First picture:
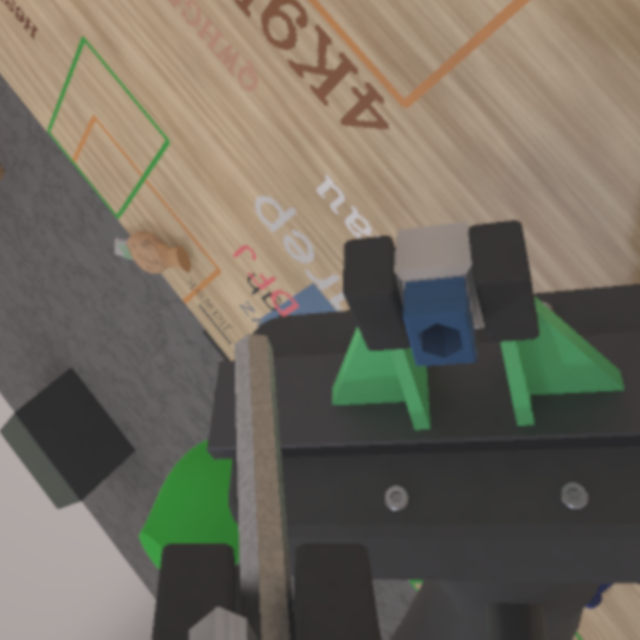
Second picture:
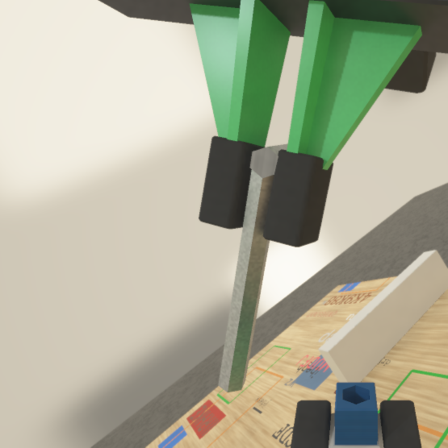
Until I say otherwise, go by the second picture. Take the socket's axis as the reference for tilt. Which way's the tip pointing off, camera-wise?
Away from the camera.
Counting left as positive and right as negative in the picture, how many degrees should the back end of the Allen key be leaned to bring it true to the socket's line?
11°
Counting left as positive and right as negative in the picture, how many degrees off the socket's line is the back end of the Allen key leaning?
-11°
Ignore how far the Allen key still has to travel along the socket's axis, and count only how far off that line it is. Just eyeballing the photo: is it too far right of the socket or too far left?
It's too far left.
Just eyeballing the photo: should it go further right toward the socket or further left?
It should go further right.
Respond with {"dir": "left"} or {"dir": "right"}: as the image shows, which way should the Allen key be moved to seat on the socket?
{"dir": "right"}
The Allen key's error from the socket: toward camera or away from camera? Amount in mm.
Away from camera, 8.2 mm.
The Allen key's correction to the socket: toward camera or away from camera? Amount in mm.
Toward camera, 8.2 mm.
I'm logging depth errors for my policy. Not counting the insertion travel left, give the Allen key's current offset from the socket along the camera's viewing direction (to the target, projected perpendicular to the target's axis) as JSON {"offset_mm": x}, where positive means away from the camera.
{"offset_mm": 8.2}
